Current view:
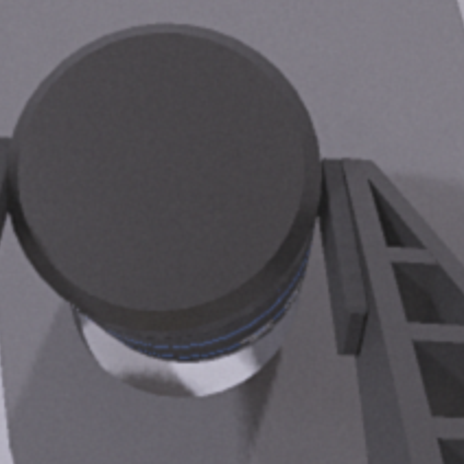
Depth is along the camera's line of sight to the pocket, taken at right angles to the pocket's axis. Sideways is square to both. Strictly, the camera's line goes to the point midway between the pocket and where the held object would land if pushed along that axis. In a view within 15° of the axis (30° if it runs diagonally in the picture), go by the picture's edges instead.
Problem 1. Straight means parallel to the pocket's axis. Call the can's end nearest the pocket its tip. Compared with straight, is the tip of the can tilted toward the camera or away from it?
The tip is tilted 8° away from the camera.

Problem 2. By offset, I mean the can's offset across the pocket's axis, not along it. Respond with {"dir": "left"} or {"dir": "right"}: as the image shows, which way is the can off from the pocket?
{"dir": "right"}

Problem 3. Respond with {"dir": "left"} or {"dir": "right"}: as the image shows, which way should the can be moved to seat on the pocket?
{"dir": "left"}

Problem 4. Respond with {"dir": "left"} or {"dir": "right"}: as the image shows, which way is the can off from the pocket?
{"dir": "right"}

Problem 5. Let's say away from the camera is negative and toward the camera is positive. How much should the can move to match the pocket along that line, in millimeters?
+1 mm
